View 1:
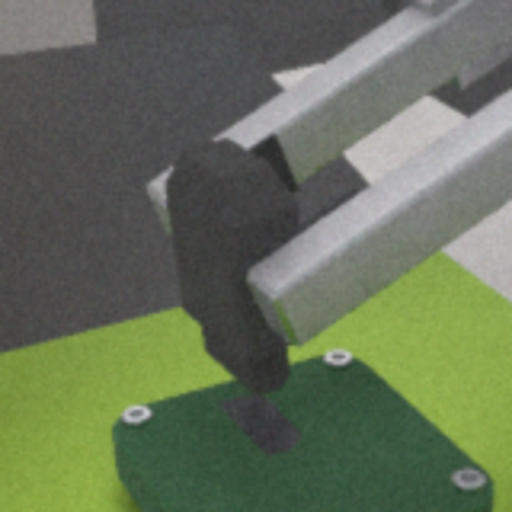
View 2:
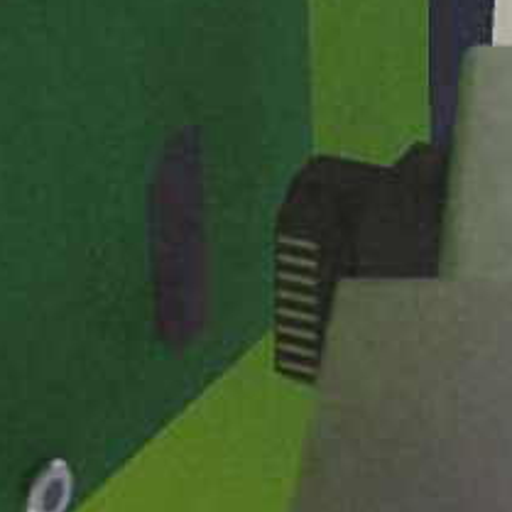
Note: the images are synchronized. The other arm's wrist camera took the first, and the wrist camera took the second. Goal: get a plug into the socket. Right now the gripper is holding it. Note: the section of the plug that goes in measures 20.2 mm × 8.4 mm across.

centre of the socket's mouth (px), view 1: [263, 422]
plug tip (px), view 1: [250, 367]
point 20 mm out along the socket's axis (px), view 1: [259, 323]
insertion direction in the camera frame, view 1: [0.04, 0.77, 0.64]
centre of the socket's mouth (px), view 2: [178, 245]
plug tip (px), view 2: [294, 276]
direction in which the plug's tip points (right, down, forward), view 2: [-0.95, -0.16, 0.28]
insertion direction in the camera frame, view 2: [-0.93, -0.12, 0.34]
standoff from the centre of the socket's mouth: 10.9 mm
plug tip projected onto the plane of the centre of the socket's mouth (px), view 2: [187, 254]
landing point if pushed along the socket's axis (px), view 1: [253, 420]
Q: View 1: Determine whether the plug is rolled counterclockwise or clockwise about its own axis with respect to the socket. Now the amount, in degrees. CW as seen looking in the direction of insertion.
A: counterclockwise, 1°
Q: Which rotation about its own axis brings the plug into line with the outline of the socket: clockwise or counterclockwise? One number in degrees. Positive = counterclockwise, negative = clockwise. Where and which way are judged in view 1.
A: -1
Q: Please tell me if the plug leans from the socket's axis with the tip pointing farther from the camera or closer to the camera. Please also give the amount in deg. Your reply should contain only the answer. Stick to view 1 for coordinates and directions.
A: closer, 1°
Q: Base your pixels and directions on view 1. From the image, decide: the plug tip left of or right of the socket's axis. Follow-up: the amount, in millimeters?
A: left, 1.8 mm
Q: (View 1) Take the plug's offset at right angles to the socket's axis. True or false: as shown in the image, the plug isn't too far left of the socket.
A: False
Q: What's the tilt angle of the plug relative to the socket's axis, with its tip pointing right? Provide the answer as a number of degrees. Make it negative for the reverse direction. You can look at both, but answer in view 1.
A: 4
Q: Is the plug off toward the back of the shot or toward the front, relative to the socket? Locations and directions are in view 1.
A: Toward the back
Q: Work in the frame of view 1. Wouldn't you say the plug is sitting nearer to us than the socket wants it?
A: No
